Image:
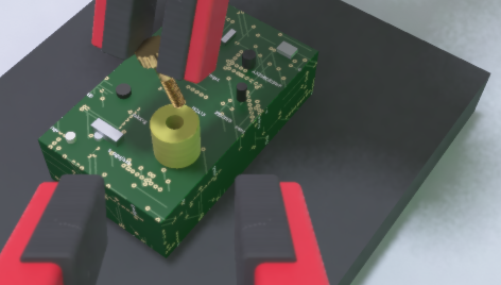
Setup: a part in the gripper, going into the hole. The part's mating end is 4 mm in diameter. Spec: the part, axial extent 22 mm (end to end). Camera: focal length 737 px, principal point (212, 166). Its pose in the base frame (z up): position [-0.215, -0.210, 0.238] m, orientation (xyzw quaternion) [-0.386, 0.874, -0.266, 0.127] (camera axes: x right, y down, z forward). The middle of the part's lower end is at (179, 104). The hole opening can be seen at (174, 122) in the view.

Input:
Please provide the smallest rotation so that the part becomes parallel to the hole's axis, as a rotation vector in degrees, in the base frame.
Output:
[7, -21, 0]
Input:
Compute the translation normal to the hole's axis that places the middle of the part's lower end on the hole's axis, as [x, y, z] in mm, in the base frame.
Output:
[0.0, 2.5, 0.0]
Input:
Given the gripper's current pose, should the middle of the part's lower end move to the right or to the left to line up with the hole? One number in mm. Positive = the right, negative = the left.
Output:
-2.0
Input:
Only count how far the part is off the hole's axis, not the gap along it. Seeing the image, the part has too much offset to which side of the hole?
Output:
The right
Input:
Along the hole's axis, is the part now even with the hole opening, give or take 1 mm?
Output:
no
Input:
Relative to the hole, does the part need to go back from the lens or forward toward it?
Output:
Forward toward the lens, 1.5 mm.
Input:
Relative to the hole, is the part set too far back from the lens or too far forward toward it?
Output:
Too far back from the lens, 1.5 mm.
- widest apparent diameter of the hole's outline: 18 px
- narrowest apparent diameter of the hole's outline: 14 px
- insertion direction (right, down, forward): [0.02, 0.56, 0.83]
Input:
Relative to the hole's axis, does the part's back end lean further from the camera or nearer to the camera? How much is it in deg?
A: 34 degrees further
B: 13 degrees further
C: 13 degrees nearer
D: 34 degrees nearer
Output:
B
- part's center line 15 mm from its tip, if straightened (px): (176, 70)
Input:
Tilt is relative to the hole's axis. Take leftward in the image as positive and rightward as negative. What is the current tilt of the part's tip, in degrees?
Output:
-18°
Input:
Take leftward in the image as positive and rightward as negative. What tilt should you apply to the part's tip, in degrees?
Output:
18°
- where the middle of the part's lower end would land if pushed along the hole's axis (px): (180, 117)
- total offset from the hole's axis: 2.5 mm
